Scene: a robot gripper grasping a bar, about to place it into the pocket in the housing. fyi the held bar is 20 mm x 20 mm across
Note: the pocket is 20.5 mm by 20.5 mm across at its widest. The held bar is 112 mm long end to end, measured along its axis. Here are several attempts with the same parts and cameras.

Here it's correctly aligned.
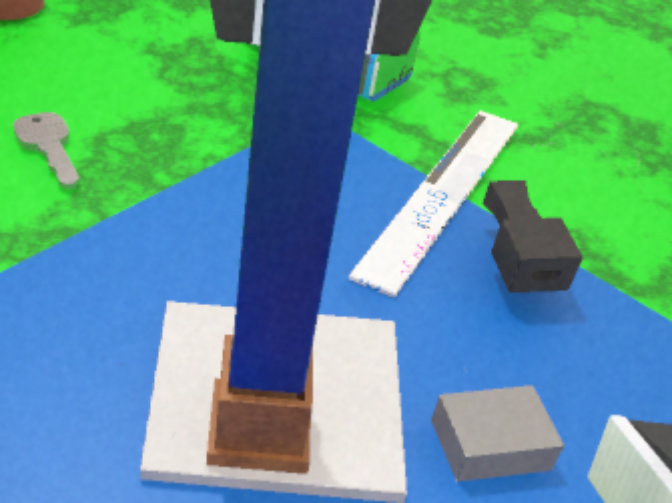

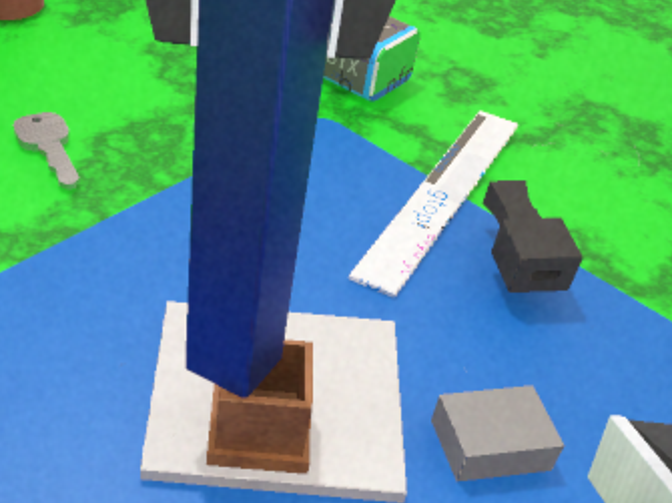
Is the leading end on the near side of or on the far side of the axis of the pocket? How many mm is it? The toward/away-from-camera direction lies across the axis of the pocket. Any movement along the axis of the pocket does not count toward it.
Far side, 1.3 mm
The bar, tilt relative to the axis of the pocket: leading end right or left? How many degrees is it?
0.0°
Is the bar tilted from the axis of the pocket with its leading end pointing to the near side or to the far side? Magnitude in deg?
0.0°

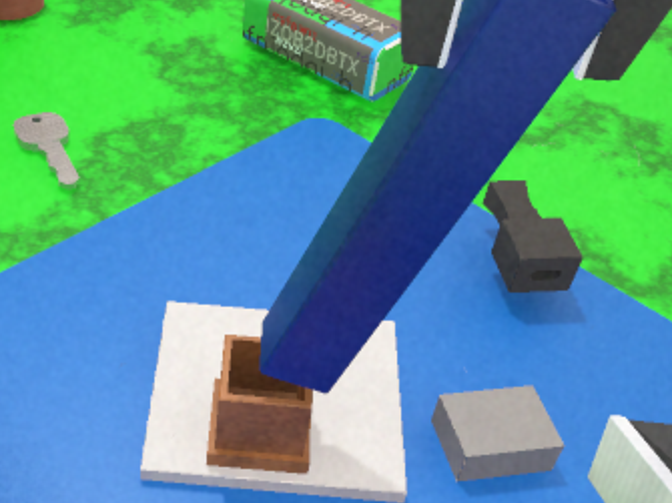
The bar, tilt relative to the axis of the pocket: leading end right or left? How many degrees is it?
Left, 18.5°

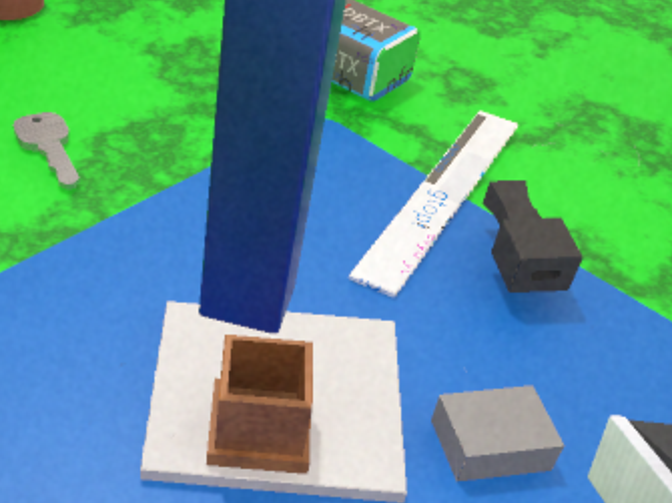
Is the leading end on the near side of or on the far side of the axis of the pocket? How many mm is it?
Near side, 4.6 mm
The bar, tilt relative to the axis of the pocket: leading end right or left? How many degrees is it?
Left, 1.3°
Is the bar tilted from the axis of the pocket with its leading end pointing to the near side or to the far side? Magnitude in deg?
Near side, 1.7°

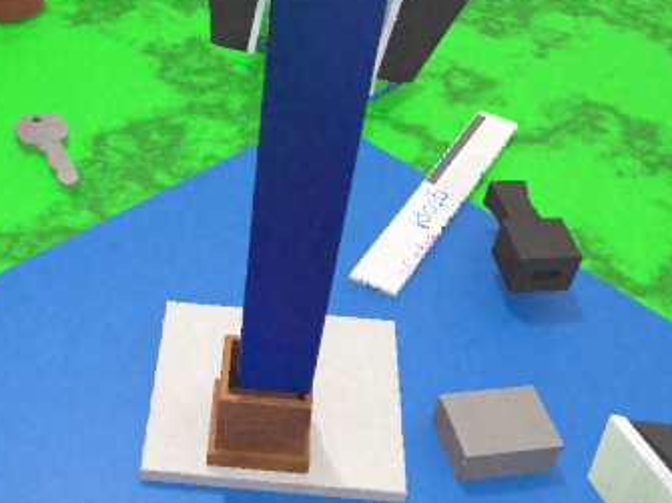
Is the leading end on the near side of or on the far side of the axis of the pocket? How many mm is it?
Far side, 0.7 mm
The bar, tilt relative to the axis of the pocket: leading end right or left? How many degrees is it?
Right, 0.1°
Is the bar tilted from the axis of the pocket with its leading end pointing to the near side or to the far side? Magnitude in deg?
Far side, 3.8°

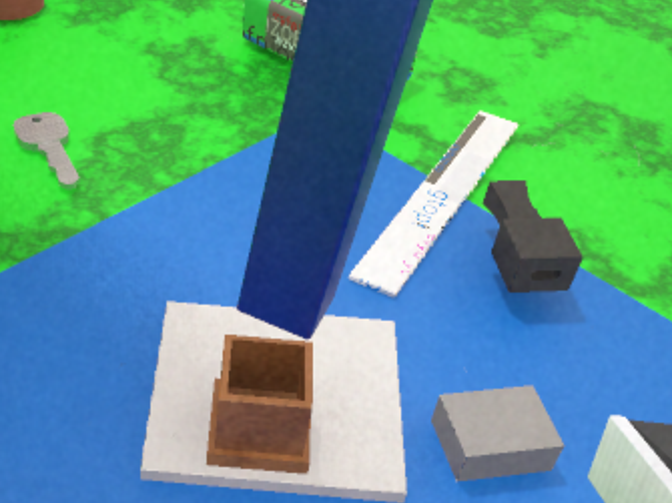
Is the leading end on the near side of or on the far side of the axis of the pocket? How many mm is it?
Near side, 0.4 mm
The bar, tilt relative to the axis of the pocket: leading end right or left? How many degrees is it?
Left, 5.7°

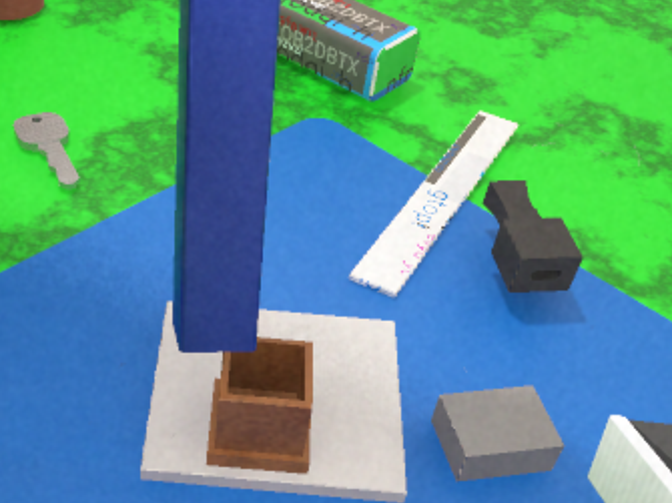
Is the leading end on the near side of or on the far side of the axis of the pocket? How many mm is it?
Far side, 0.6 mm
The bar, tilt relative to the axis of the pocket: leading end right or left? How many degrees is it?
Right, 2.0°
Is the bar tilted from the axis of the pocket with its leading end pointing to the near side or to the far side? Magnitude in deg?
Near side, 20.3°
